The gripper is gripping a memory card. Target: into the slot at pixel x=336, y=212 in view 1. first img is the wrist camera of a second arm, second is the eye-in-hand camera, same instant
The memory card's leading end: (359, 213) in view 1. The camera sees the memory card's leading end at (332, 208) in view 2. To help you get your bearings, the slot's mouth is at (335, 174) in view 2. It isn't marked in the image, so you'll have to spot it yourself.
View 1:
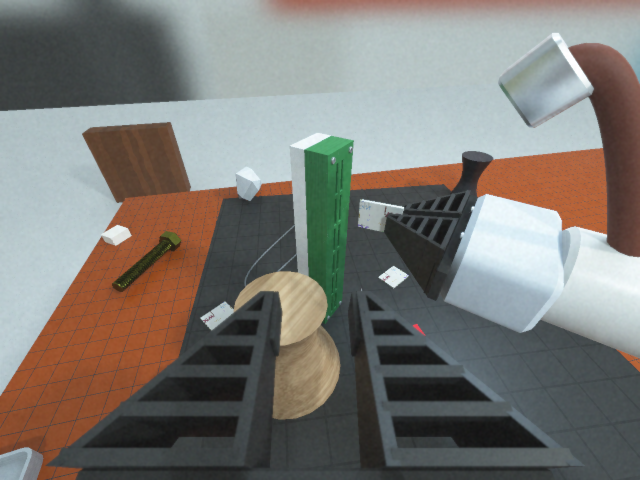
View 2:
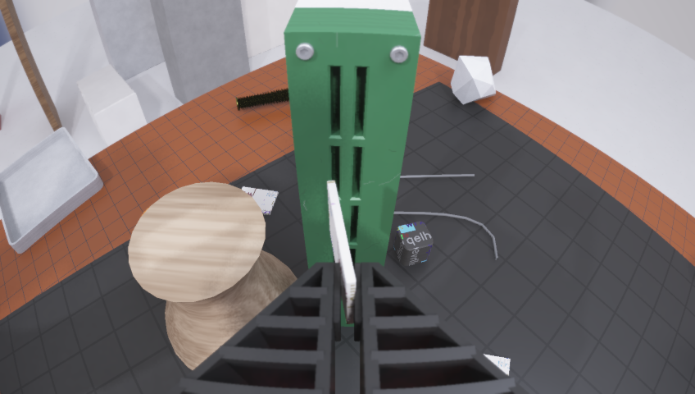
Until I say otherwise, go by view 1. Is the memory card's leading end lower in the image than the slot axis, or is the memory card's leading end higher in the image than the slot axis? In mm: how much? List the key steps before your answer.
Leading end at (359, 213), slot at (336, 212)
Gap along the axis ≈ 20.7 mm
Pushed straight in, it lands at (336, 205)
Its miss has a component of 6.3 px toward the top of the picture
Scale that way ≈ 1.24 px/mm
Offset = 6.3 / 1.24 = 5.1 mm
Final answer: higher, 5.1 mm
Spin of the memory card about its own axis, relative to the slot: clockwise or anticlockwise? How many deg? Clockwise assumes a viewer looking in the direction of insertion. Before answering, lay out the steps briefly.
Across its leading end, its midline runs from (358, 225) to (360, 199)
Matched to the slot, that would run from (358, 226) to (360, 199)
So it's rolled about 1° anticlockwise
Final answer: anticlockwise, 1 degree
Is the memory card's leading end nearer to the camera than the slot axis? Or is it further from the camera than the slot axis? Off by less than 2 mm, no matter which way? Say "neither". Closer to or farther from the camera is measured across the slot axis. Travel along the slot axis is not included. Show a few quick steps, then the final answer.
View 1: leading end at (359, 213), slot at (336, 212)
View 2: leading end at (332, 208), slot at (335, 174)
Let g be the gap along the axis, d the offset away from view 1's camera, and s the offset downward in view 1
s ≈ -5.1 mm
In view 1 it looks 17.2 mm out along the axis: 0.91 g + 0.42 d + 0.01 s = 17.2
In view 2 it looks -0.3 mm across the axis (right is positive): 0.85 d - 0.53 s = -0.3
Solving: g = 20.6 mm, d = -3.5 mm
Final answer: nearer
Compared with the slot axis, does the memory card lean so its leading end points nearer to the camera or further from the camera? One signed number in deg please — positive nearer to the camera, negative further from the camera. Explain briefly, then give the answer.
If it were straight, the memory card would be seen about 69° from end-on
It's seen about 78° from end-on
Its back end leans 78 - 69 = 9° further from the camera, so its leading end points nearer to the camera
Final answer: +9
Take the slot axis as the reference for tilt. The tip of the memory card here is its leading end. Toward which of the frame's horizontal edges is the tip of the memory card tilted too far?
Toward the bottom edge
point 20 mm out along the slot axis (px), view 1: (357, 219)
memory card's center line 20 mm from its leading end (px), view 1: (384, 218)
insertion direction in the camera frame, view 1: [-0.82, -0.34, 0.45]
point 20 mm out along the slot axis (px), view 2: (332, 219)
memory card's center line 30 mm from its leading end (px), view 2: (349, 298)
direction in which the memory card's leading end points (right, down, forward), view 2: [-0.17, -0.73, 0.66]
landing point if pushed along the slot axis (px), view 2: (335, 161)
